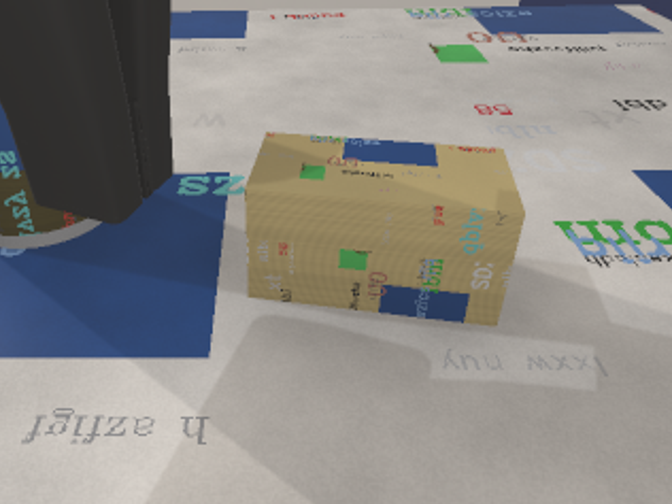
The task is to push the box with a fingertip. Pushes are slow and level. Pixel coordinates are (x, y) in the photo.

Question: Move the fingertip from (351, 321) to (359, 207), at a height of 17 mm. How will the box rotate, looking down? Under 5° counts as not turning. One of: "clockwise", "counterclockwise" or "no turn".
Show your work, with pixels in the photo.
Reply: In the photo, it goes mostly up.
The center of mass is at (374, 223).
The push's line passes left of the center of mass.
Pushing up, left of the center of mass, turns it clockwise.
Answer: clockwise
